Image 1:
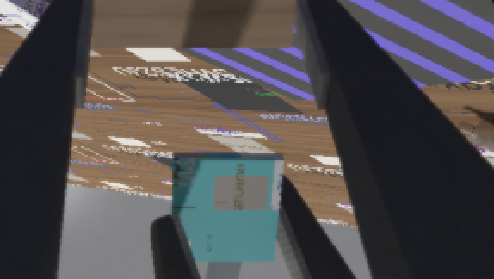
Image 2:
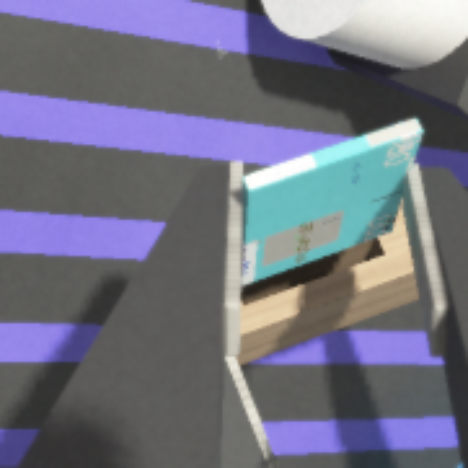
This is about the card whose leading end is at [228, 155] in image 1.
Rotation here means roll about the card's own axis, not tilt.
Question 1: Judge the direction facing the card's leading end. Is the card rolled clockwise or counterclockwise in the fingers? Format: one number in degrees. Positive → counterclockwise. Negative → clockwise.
-22
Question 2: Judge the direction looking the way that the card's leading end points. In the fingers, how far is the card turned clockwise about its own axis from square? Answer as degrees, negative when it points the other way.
-22
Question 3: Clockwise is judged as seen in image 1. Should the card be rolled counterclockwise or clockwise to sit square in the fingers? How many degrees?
counterclockwise, 22 degrees
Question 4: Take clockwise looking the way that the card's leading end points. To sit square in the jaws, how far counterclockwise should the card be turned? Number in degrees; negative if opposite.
-22
